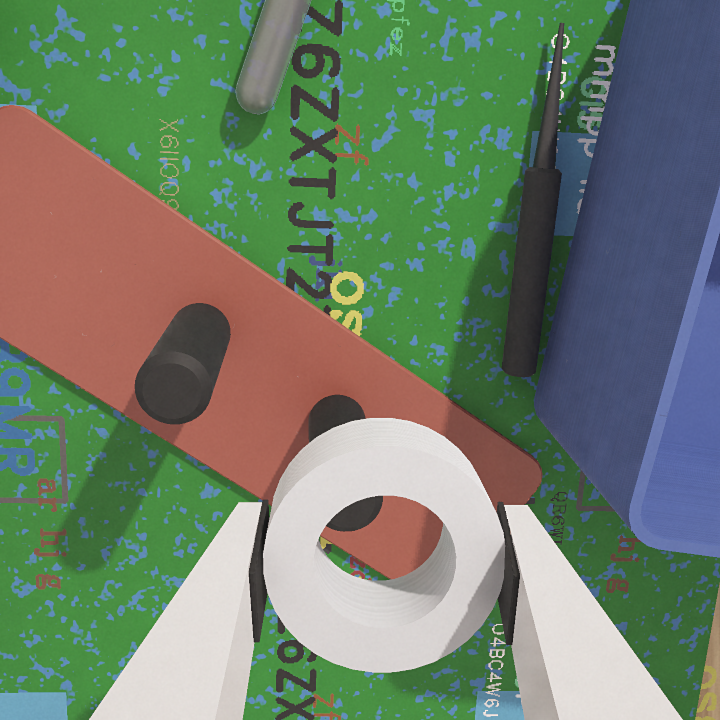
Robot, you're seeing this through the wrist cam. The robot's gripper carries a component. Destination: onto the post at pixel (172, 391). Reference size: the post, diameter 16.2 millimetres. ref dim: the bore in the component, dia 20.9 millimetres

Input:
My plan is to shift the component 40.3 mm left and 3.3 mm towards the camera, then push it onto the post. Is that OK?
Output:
No. Swing the component's rear end 3 degrees right and 3 degrees away from the camera, pivoting on its leading end. Then make that move, and push it straight on.
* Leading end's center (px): (379, 521)
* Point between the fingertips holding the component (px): (382, 533)
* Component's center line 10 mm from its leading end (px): (383, 547)
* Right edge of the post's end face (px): (201, 394)
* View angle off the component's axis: 23 degrees
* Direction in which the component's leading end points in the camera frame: [-0.03, -0.21, 0.98]
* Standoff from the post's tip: 45.9 mm
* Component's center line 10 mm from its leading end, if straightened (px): (385, 551)
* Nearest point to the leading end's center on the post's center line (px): (129, 479)
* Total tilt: 4 degrees
